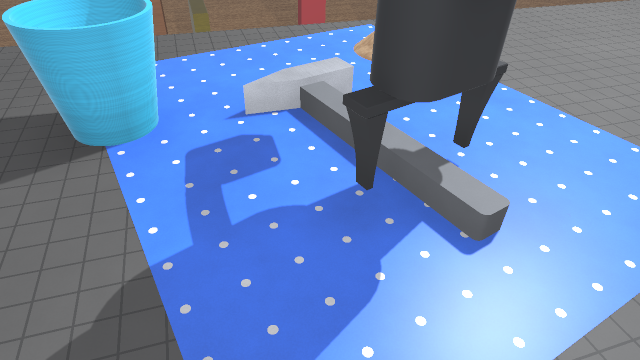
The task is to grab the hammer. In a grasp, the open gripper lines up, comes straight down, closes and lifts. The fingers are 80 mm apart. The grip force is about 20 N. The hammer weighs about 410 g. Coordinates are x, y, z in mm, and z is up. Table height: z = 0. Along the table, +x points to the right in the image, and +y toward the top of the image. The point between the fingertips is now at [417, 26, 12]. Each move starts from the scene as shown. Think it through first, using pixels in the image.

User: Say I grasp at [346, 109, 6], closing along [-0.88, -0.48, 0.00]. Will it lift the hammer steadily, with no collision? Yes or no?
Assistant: Open fingertips: [259, 119] and [349, 98]
Their height above the table: 6 mm
Way in: clear.
The fingers overlap it by 13 mm from their tips.
Width at the pads: 23 mm
Once gripped, the pads press on it about 5° from head-on.
Weight: about 410 g
Center of mass: [314, 89], 16 mm horizontally from the middle of where it's gripped
The pads can hold that.
Answer: Yes

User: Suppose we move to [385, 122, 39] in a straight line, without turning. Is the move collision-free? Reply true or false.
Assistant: Path of the gripper's tip: [415, 163] to [357, 63]
Height above the table: 12 mm to 39 mm
Nothing is in the way.
Answer: true

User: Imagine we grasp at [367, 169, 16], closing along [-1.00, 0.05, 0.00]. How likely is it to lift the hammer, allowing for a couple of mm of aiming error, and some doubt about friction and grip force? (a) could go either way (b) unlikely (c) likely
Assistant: Open fingertips: [288, 65] and [377, 69]
Their height above the table: 16 mm
Way in: clear.
The fingers overlap it by 9 mm from their tips.
They meet a corner or a slope.
That's too steep for friction to hold.
Answer: b

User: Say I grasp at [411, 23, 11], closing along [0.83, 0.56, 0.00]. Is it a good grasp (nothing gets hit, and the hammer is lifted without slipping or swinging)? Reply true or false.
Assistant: Open fingertips: [358, 189] and [451, 149]
Their height above the table: 11 mm
Way in: clear.
The fingers overlap it by 8 mm from their tips.
Width at the pads: 22 mm
Once gripped, the pads press on it head-on.
Weight: about 410 g
Center of mass: [314, 89], 122 mm horizontally from the middle of where it's gripped
That's more twist than the pads can resist.
Answer: false

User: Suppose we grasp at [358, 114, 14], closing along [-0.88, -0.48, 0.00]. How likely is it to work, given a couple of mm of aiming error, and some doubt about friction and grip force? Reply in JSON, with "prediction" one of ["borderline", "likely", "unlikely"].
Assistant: Open fingertips: [275, 106] and [363, 86]
Their height above the table: 14 mm
Way in: clear.
The fingers overlap it by 4 mm from their tips.
Width at the pads: 22 mm
Once gripped, the pads press on it head-on.
Weight: about 410 g
Center of mass: [314, 89], 17 mm horizontally from the middle of where it's gripped
The pads can hold that.
Answer: {"prediction": "likely"}

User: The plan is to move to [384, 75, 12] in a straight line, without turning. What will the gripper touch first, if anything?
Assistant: Path of the gripper's tip: [415, 163] to [358, 123]
Height above the table: 12 mm to 12 mm
Nothing is in the way.
Answer: Nothing
